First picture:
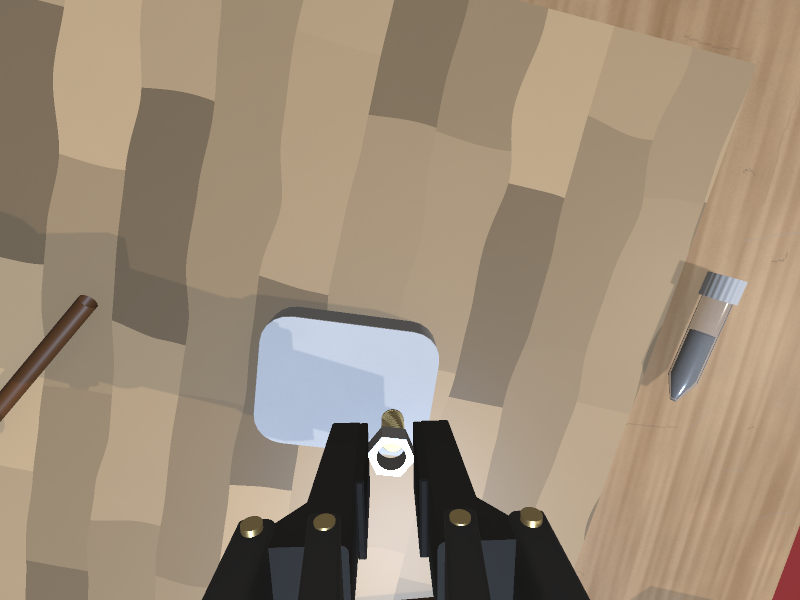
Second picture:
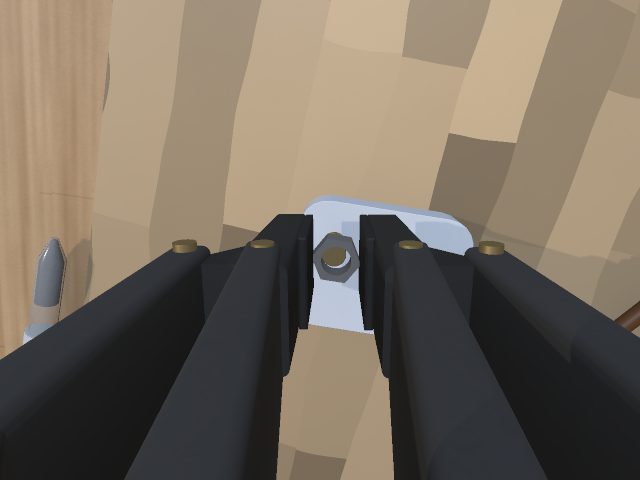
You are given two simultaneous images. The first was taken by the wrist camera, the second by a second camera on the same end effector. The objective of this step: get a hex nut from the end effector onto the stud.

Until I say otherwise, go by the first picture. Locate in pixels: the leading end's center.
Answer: (391, 445)
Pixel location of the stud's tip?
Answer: (393, 441)
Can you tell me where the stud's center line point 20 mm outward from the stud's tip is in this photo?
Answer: (394, 479)
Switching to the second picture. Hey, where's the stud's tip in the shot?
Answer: (333, 255)
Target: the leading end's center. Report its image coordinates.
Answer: (336, 254)
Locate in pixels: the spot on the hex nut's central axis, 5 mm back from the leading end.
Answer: (336, 259)
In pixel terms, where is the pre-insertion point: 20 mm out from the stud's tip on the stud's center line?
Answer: (333, 276)
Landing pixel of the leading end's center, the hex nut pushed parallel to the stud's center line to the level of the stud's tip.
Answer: (336, 253)
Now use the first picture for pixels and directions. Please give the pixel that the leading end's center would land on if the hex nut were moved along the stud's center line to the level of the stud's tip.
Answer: (390, 443)
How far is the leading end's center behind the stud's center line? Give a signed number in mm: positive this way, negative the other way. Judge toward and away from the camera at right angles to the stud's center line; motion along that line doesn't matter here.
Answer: 0.6
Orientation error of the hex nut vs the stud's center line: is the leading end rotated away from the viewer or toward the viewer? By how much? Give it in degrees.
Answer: 0.0°
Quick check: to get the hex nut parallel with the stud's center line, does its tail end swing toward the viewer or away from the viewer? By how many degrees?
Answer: 0.0°
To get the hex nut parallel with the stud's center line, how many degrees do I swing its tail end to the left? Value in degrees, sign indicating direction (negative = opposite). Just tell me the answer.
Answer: 0.1
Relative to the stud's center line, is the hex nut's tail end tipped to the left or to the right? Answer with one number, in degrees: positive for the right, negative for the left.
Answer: 0.1
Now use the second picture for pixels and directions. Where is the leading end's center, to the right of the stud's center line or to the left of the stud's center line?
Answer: right
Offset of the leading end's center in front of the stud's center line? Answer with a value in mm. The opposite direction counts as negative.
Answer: 0.6
